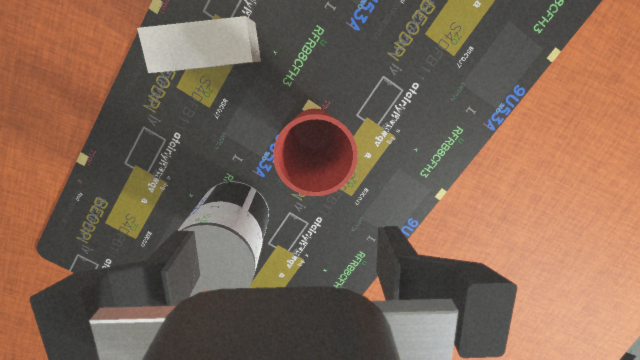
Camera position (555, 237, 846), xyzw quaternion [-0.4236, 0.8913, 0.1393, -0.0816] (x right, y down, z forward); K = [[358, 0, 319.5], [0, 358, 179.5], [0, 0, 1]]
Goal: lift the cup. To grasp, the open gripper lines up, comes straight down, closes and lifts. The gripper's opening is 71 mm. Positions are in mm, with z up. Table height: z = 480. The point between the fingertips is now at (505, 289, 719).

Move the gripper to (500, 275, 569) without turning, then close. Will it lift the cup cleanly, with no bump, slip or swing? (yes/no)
yes

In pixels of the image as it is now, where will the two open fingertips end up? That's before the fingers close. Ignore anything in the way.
(271, 149) and (361, 147)
